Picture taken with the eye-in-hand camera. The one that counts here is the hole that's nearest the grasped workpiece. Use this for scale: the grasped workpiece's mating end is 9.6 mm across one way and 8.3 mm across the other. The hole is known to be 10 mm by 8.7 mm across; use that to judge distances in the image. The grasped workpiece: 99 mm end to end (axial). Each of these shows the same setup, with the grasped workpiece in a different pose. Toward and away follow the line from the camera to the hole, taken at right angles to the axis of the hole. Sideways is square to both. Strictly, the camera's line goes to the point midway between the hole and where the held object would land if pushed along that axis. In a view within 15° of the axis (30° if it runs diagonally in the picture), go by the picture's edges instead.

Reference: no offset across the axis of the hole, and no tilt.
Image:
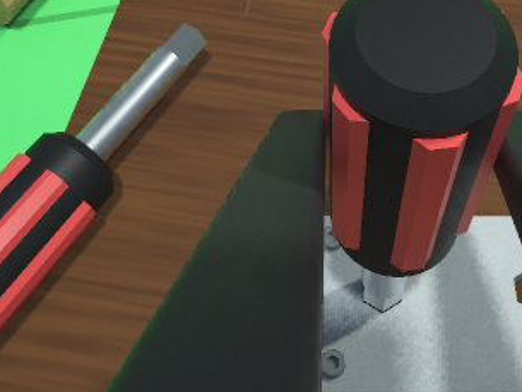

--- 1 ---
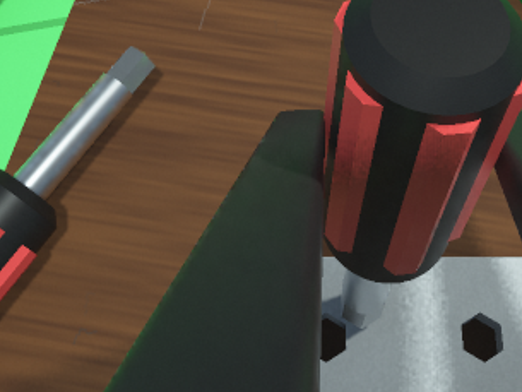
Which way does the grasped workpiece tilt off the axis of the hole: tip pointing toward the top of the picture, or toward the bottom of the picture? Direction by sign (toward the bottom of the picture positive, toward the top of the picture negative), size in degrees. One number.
9
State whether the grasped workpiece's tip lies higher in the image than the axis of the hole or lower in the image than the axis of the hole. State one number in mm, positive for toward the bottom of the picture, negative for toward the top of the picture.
-5.6
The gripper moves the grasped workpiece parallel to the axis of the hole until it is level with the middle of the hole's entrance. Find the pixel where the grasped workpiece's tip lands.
(359, 309)

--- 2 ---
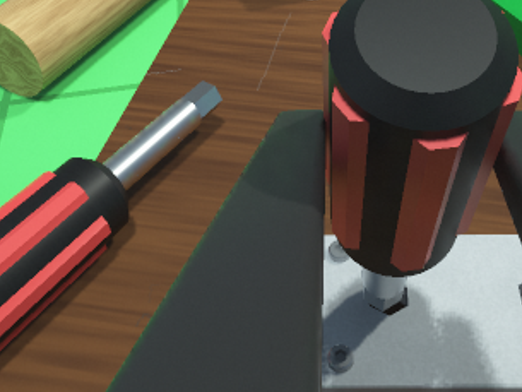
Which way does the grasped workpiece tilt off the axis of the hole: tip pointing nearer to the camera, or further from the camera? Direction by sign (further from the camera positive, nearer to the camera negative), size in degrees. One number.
19
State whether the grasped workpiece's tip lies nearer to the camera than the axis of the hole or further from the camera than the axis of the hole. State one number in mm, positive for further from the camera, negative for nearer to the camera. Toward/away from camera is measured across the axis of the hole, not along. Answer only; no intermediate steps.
-0.9
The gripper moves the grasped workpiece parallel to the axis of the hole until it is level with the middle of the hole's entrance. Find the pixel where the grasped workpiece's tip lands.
(381, 298)

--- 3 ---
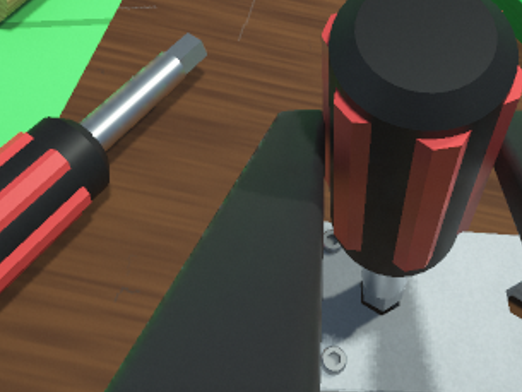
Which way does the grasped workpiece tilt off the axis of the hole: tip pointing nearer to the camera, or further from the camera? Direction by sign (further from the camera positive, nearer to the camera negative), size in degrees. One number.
12
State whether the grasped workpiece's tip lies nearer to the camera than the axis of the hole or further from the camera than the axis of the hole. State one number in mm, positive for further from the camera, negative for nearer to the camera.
0.0
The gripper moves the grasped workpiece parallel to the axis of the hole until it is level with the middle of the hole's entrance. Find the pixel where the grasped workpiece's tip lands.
(380, 293)

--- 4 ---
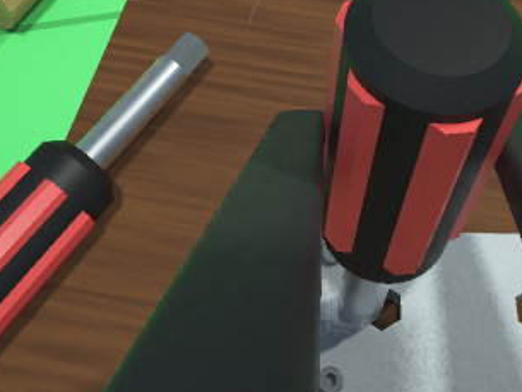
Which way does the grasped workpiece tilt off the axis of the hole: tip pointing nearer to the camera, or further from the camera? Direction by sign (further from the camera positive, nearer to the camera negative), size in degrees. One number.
-4
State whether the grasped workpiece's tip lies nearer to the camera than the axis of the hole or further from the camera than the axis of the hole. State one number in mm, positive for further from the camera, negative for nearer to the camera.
-1.3
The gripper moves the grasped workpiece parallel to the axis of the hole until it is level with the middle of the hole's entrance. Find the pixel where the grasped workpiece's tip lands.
(358, 308)

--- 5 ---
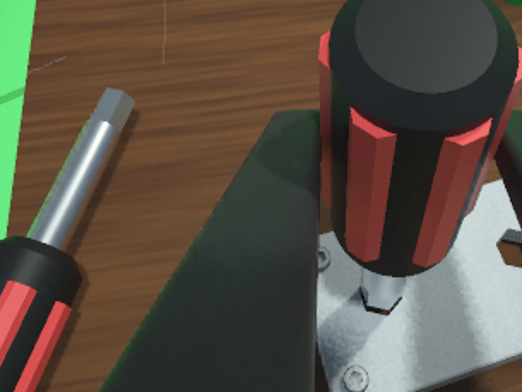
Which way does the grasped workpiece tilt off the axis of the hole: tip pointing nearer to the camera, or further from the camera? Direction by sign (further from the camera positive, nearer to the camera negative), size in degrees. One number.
0
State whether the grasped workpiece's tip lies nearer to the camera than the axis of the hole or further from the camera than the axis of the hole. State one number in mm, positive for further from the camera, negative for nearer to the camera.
-0.1
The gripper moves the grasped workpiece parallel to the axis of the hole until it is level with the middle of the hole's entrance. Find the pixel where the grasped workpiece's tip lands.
(380, 293)

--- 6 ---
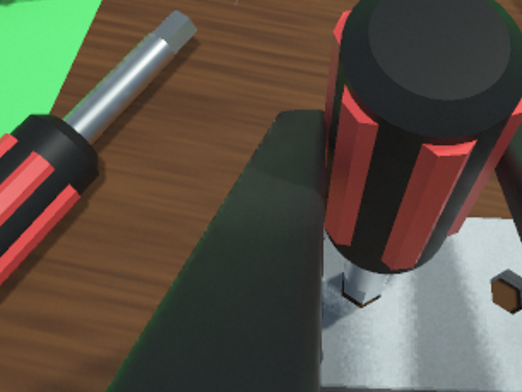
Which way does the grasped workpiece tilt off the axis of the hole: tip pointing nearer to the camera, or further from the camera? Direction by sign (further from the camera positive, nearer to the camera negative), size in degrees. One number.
0
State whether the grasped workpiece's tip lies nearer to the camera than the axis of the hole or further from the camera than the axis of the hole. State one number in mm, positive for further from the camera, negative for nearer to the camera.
-0.1
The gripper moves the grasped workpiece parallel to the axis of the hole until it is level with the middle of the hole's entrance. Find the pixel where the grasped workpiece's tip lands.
(361, 285)
